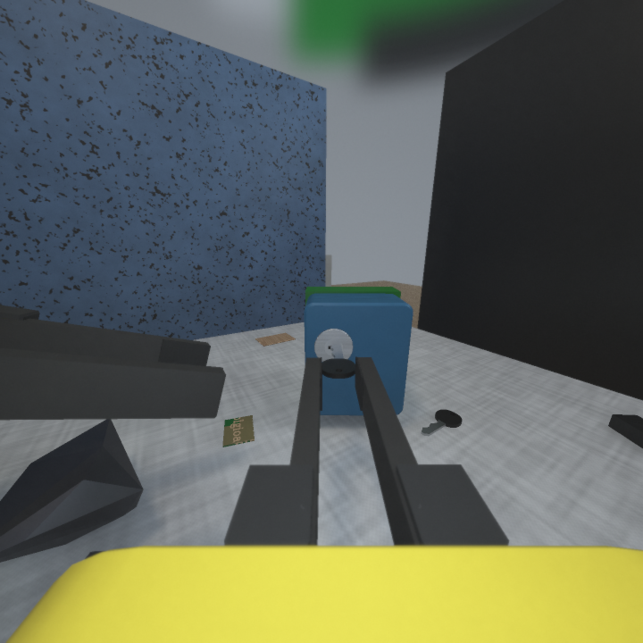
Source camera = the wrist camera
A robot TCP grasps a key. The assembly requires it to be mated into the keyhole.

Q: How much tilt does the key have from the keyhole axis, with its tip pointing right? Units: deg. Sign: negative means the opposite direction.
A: 0
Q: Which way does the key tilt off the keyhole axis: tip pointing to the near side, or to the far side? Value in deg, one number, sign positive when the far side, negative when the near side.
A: 0
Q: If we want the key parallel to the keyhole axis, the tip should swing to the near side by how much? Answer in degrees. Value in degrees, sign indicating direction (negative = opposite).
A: 0
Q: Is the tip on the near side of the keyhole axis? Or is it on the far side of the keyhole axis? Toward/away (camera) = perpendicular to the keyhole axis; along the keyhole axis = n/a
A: near side
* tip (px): [335, 345]
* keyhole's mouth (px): [333, 347]
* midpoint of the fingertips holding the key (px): [338, 371]
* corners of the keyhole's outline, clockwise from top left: [328, 346], [339, 346], [339, 349], [328, 349]
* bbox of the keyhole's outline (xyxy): [328, 346, 339, 349]
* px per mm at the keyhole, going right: 1.3
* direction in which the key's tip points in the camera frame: [0.01, -0.28, 0.96]
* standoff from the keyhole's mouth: 2 mm
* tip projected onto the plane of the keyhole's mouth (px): [335, 344]
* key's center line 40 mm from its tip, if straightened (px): [338, 370]
